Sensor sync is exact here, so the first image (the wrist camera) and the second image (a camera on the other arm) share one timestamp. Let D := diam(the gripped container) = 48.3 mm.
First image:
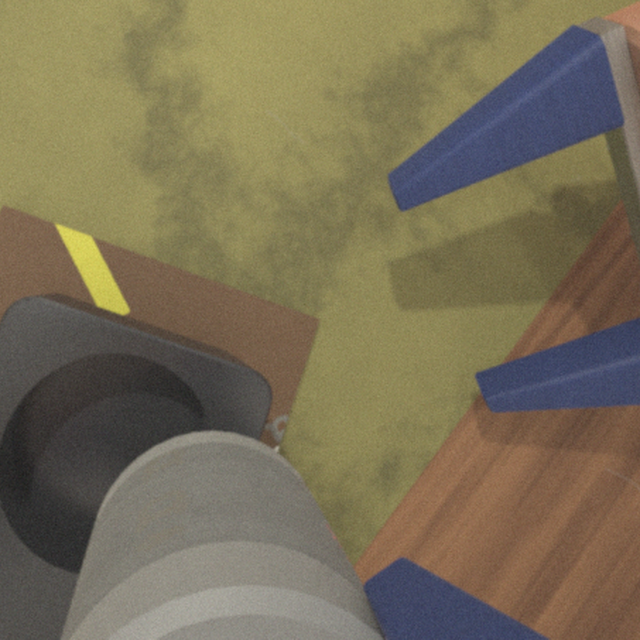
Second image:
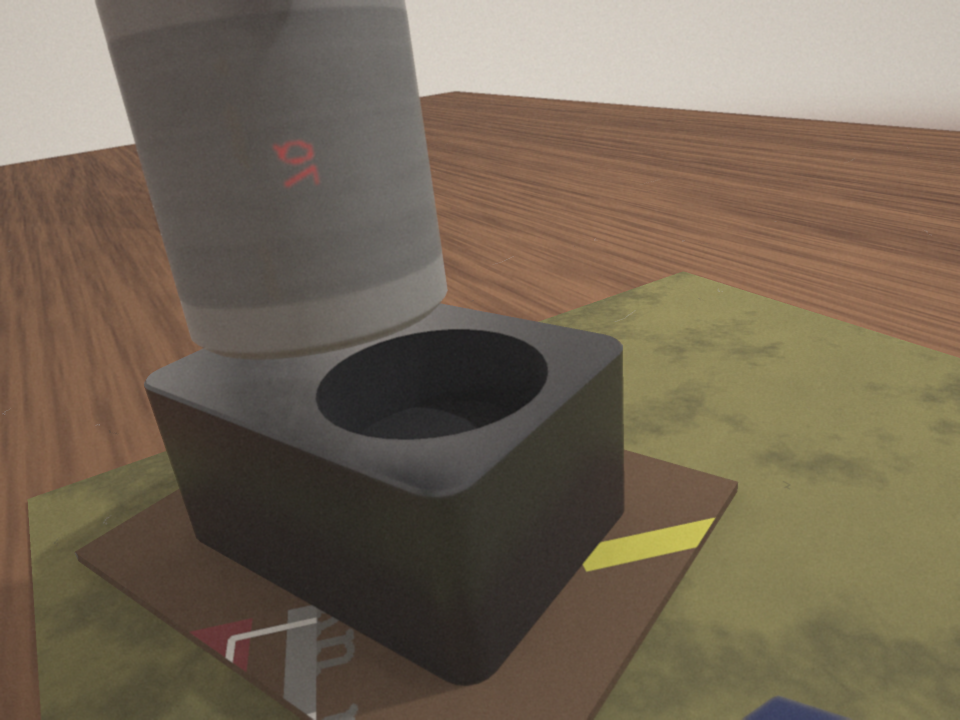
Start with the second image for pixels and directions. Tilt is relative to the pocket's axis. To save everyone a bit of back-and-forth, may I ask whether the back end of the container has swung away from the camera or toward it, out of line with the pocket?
Away
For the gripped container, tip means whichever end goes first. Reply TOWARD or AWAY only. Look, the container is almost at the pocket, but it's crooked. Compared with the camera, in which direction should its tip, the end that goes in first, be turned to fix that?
AWAY
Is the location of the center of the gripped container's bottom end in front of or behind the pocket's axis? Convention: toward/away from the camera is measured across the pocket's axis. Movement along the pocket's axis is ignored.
In front
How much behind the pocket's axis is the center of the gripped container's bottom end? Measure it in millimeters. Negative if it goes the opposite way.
-13.7
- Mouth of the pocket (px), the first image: [109, 462]
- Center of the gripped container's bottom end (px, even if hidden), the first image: [208, 544]
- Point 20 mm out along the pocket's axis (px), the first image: [106, 489]
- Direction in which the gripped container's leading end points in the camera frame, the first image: [-0.10, 0.06, 0.99]
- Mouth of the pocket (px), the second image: [432, 376]
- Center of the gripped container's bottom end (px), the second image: [324, 316]
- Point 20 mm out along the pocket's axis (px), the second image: [420, 294]
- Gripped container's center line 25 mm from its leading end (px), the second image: [296, 183]
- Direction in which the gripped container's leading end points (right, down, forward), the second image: [0.12, 0.93, 0.36]
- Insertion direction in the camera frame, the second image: [0.10, 0.89, 0.44]
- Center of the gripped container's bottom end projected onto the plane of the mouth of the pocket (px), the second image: [346, 422]
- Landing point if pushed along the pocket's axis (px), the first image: [195, 504]
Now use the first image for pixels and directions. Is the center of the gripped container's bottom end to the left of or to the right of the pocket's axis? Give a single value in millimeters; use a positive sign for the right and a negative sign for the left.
+19.4
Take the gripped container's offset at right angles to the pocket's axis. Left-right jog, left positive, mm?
19.4 mm
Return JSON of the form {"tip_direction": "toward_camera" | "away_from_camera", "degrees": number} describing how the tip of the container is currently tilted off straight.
{"tip_direction": "toward_camera", "degrees": 2}
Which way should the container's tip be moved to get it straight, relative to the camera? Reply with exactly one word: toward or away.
away
